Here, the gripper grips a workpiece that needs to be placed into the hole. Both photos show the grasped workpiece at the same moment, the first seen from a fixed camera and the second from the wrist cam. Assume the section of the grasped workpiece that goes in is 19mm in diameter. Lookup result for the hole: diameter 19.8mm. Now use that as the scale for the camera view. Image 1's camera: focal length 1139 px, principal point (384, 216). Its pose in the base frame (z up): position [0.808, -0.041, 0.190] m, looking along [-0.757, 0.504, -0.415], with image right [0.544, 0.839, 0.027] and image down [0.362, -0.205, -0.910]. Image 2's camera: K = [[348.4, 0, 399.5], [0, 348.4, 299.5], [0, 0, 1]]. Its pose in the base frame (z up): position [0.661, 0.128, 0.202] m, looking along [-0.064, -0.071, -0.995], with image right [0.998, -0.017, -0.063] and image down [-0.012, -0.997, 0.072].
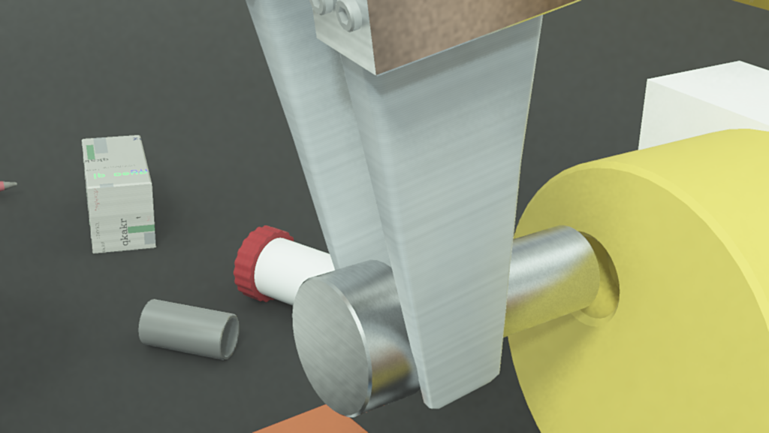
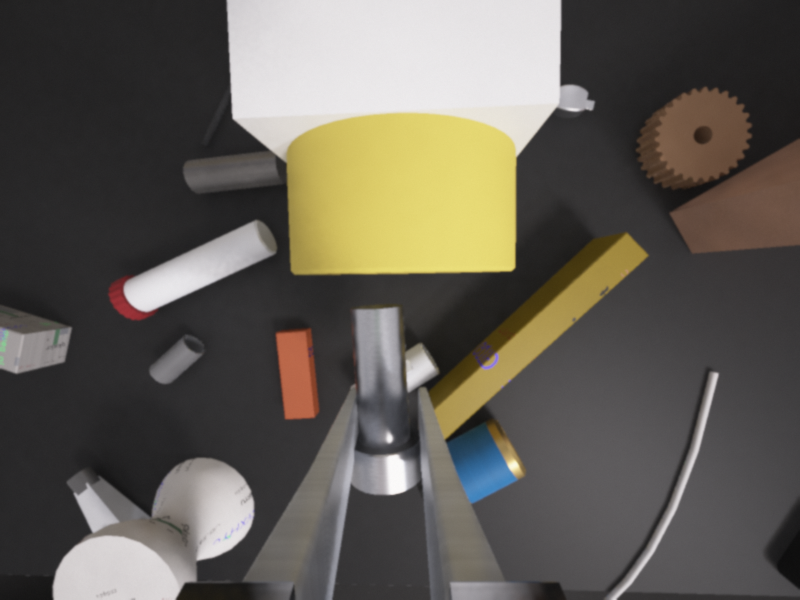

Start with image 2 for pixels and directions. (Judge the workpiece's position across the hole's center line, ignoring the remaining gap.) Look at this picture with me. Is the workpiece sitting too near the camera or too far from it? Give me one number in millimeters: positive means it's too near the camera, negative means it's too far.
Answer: +10 mm
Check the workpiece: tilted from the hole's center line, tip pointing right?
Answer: no
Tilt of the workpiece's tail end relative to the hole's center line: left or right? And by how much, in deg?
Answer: 2° right
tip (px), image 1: (568, 267)
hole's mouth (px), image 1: (585, 278)
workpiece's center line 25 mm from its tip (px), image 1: (480, 296)
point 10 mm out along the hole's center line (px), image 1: (552, 289)
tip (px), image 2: (376, 306)
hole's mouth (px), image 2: (361, 273)
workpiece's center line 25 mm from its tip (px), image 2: (380, 374)
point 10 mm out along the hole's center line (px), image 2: (362, 299)
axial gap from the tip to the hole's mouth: 12 mm
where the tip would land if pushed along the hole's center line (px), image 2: (376, 272)
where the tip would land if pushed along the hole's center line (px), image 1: (610, 254)
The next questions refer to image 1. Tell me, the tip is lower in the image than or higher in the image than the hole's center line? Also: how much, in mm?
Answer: 4 mm higher
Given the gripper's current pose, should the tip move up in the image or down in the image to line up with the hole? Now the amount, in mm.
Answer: 4 mm down
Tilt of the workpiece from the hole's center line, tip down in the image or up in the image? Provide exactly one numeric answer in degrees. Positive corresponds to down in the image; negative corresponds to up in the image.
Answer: -1
